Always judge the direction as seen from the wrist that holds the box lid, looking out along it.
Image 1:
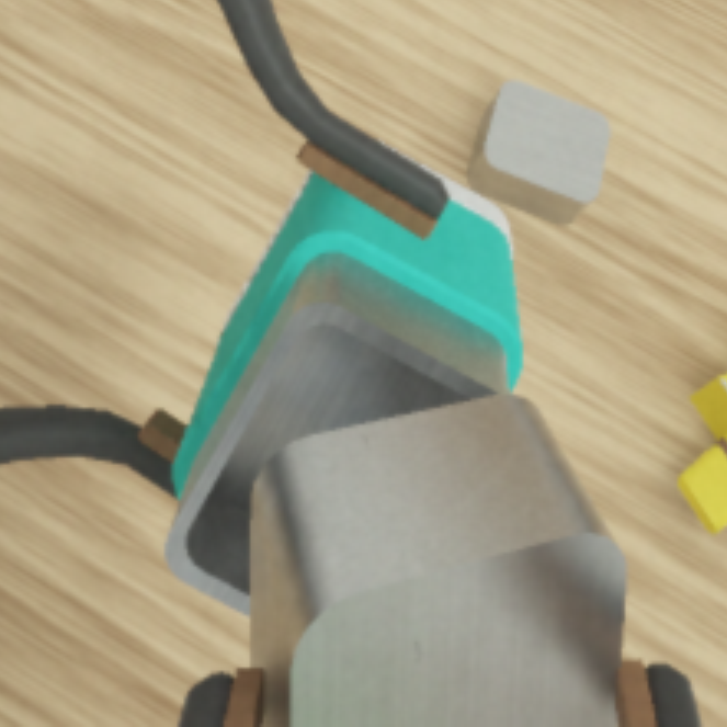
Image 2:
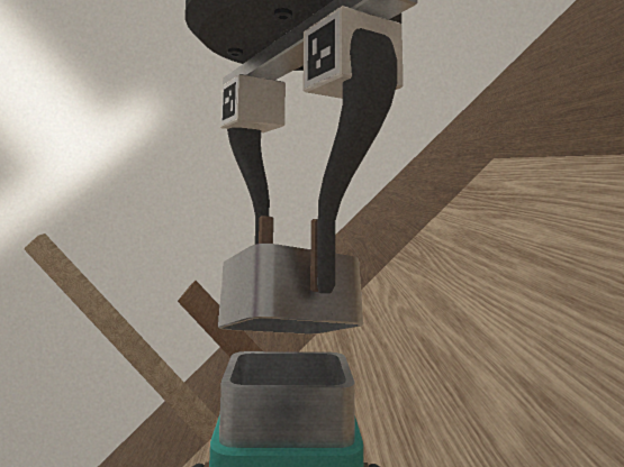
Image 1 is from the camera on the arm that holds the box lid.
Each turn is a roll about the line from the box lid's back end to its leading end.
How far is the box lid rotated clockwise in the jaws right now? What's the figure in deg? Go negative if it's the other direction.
2
